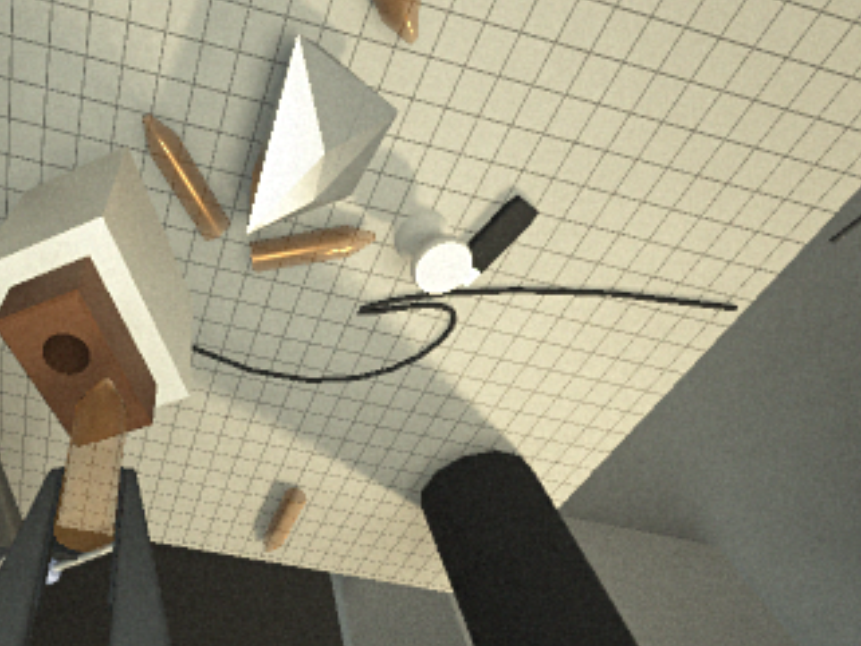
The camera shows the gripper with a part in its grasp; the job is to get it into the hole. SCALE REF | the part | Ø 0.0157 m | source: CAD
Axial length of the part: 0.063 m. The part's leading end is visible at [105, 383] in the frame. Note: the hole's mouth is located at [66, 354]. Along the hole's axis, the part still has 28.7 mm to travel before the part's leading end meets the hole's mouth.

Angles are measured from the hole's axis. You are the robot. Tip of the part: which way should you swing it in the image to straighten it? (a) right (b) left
a
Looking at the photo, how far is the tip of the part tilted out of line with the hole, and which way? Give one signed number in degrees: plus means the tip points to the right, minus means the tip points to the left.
-3°
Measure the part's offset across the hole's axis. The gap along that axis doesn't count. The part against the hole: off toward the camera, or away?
toward the camera
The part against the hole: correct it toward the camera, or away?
away
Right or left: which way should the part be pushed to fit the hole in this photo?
It should be pushed to the left.
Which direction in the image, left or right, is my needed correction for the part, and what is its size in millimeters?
Left, 15.7 mm
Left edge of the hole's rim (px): [42, 347]
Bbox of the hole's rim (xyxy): [42, 333, 90, 374]
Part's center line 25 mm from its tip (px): [98, 433]
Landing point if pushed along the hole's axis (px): [115, 338]
